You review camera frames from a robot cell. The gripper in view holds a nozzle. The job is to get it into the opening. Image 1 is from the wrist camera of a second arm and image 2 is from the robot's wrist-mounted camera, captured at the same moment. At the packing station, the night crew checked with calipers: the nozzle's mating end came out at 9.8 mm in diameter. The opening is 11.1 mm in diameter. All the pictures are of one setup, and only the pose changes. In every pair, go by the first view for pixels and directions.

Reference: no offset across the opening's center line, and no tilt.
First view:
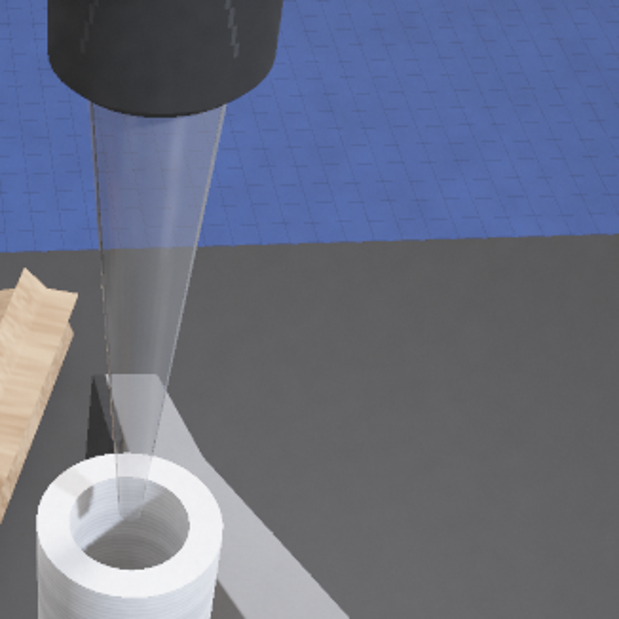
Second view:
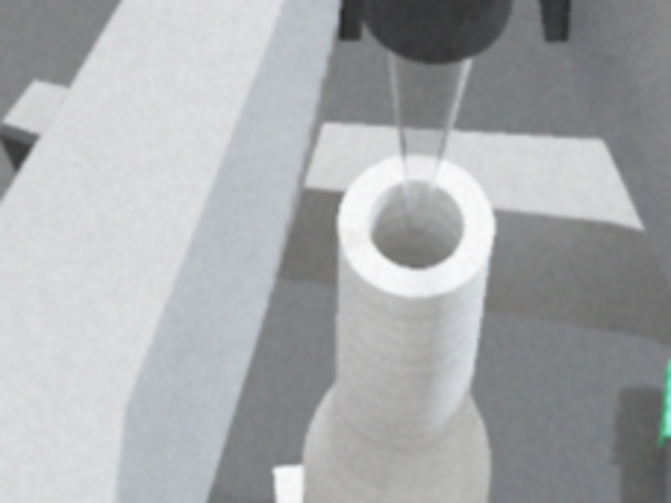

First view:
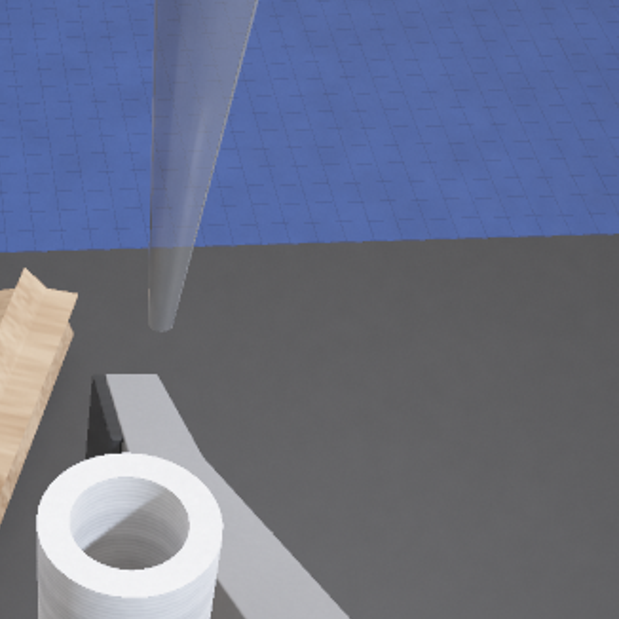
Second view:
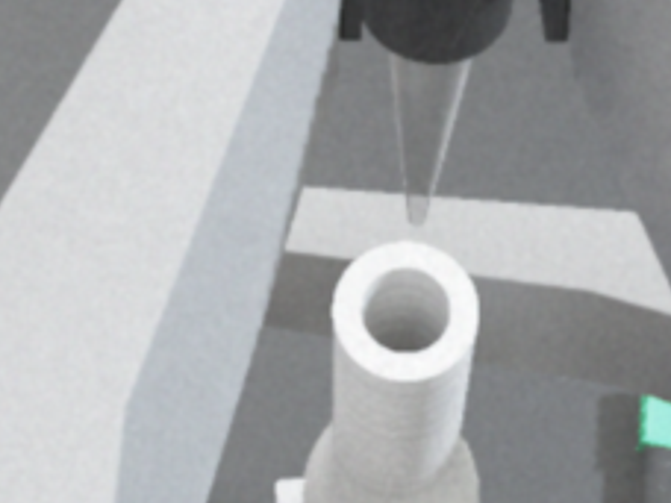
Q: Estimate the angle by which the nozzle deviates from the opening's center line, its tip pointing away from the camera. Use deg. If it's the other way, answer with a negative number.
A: -2
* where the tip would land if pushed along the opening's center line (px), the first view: (144, 519)

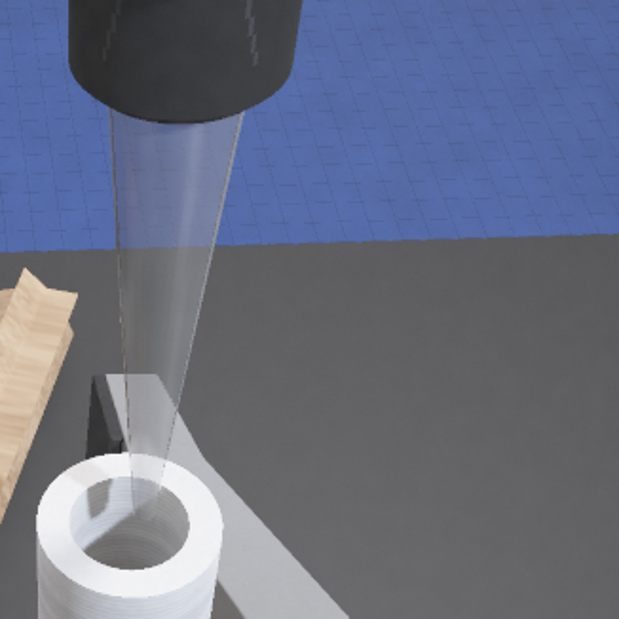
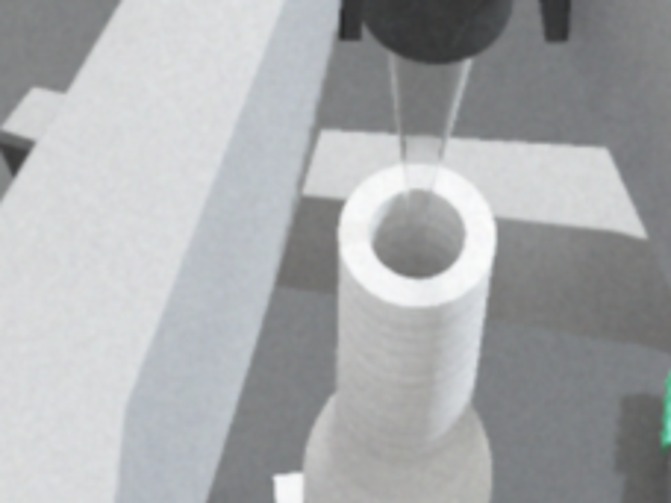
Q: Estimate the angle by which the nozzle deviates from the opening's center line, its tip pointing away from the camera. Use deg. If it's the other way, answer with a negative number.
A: 0
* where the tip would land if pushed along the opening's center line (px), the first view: (143, 513)

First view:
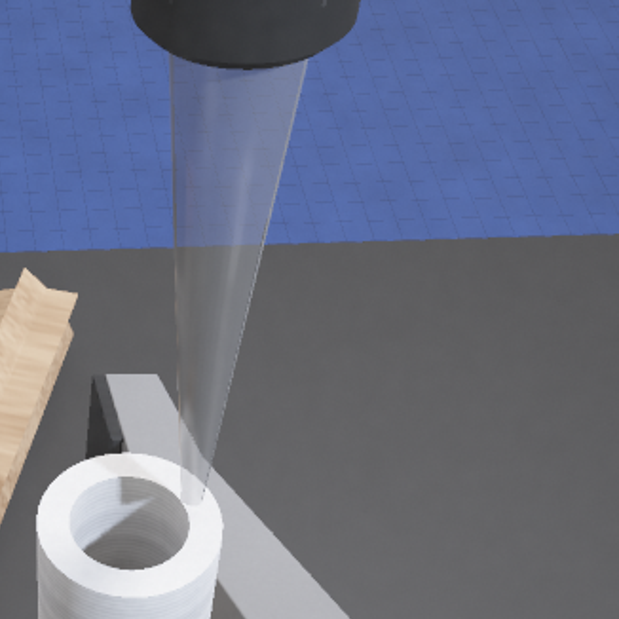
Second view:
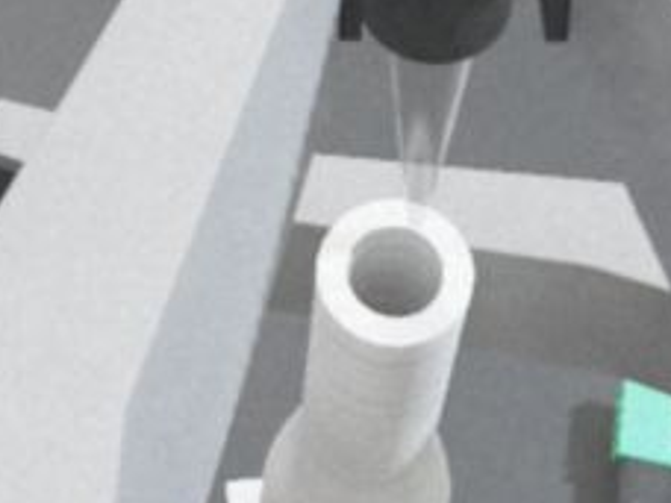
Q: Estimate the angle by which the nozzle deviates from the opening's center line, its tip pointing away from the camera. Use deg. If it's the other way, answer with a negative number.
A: -3
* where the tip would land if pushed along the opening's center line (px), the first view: (190, 513)
